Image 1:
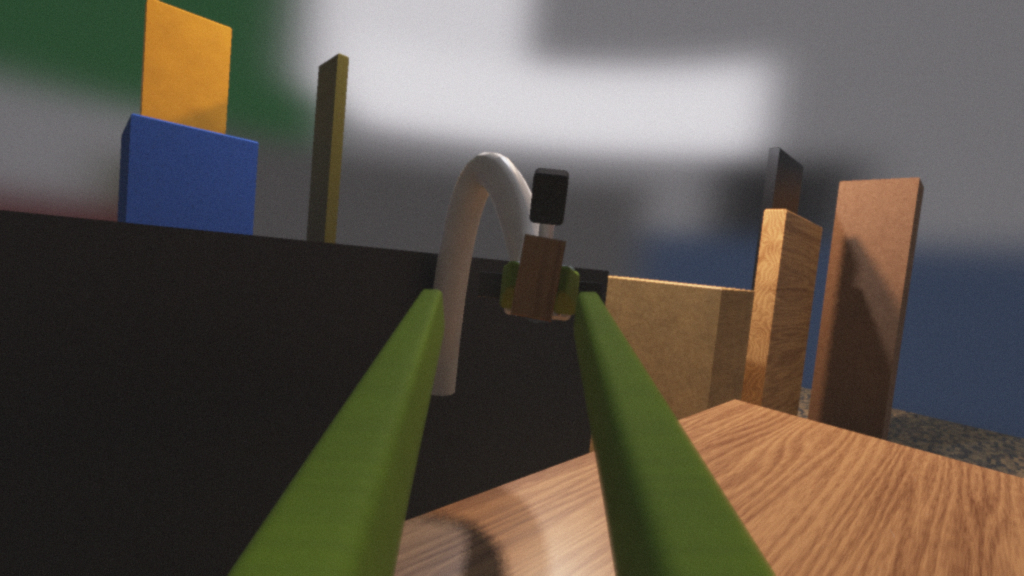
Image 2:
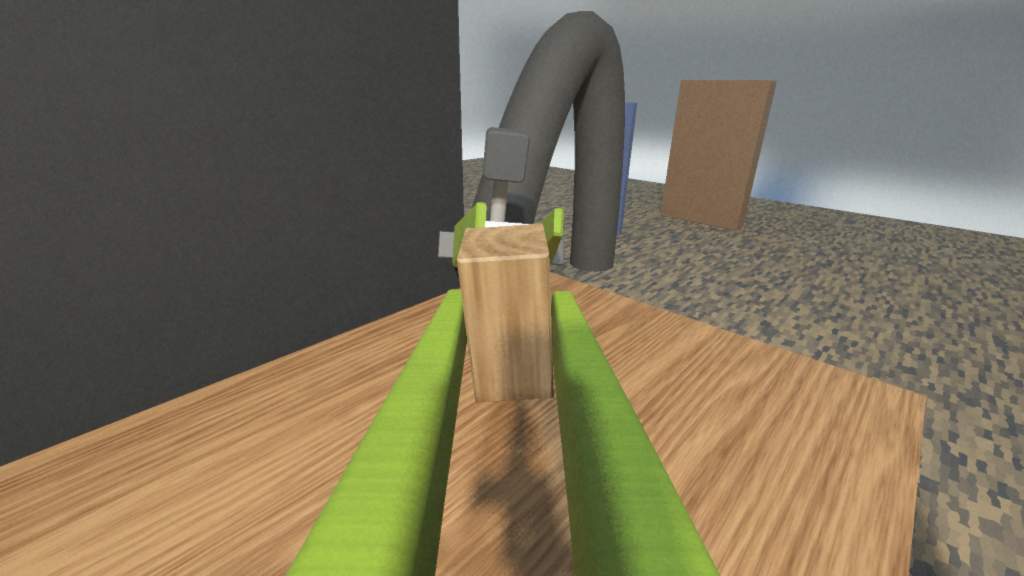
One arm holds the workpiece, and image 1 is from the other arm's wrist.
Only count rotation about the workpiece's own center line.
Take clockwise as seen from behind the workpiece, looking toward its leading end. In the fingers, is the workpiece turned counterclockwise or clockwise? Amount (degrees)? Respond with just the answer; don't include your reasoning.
counterclockwise, 5 deg
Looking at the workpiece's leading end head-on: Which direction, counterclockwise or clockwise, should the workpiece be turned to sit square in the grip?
counterclockwise
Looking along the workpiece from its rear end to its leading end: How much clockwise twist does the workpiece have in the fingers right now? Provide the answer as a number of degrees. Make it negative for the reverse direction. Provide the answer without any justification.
-5
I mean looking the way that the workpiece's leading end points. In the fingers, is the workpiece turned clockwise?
no
